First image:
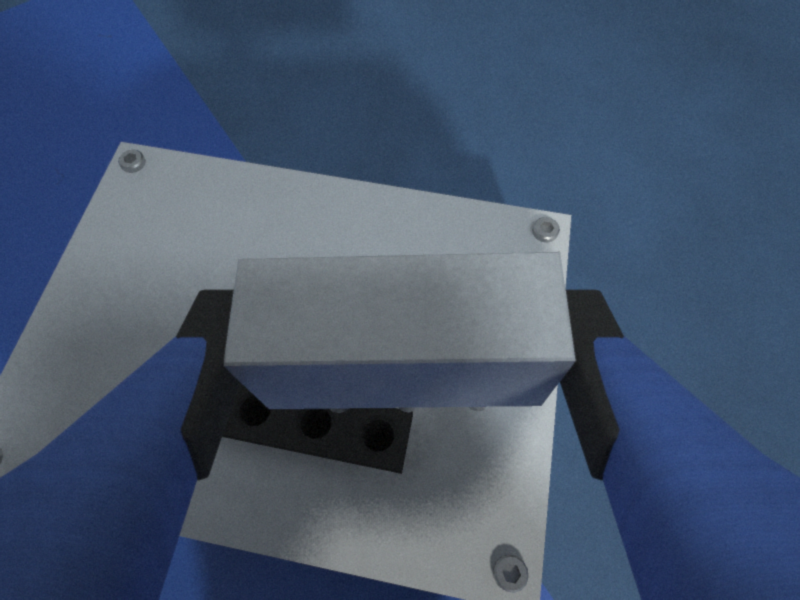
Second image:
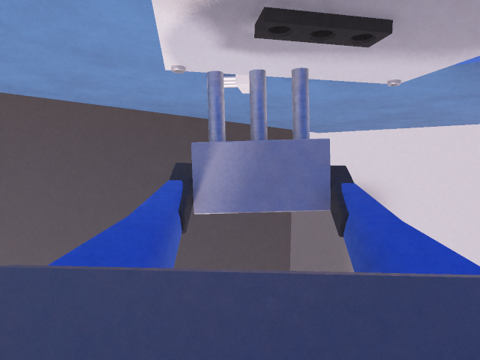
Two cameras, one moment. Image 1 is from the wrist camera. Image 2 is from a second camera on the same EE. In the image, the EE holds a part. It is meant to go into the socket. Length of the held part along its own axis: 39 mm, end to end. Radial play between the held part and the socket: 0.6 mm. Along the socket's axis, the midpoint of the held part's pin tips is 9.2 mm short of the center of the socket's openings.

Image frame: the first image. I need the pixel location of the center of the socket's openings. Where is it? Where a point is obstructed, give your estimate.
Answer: (315, 422)
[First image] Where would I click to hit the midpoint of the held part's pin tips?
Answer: (408, 398)
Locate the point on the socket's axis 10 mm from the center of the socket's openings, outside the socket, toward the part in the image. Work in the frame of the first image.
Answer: (307, 409)
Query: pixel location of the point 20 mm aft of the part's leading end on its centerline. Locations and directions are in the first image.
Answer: (403, 361)
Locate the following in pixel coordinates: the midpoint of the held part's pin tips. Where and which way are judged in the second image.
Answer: (257, 71)
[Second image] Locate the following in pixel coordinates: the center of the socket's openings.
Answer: (321, 35)
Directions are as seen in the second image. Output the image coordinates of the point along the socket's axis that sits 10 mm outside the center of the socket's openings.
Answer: (320, 73)
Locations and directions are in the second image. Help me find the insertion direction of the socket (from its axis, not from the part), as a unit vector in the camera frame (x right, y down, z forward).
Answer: [0.02, -1.00, -0.06]
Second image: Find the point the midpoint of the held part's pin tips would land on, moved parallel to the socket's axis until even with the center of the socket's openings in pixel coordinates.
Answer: (258, 38)
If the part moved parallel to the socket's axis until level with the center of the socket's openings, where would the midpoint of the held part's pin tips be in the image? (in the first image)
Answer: (407, 411)
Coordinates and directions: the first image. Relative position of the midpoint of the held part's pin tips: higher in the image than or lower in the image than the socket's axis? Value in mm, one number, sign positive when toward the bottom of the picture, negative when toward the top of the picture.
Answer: -2.1
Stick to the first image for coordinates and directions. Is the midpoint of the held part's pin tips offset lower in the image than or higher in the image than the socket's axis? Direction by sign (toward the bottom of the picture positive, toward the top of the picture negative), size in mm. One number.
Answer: -2.1
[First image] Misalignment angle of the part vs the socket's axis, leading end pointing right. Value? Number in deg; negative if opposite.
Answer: 3
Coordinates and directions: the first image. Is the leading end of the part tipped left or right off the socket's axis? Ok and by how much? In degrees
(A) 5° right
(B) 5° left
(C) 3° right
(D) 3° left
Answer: C
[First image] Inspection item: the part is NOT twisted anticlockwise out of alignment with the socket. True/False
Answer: False
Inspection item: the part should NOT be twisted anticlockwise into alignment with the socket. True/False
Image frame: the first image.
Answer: True
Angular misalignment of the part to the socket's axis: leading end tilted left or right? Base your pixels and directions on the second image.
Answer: left
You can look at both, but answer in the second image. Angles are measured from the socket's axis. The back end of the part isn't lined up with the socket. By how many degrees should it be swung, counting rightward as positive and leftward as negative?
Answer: -3°
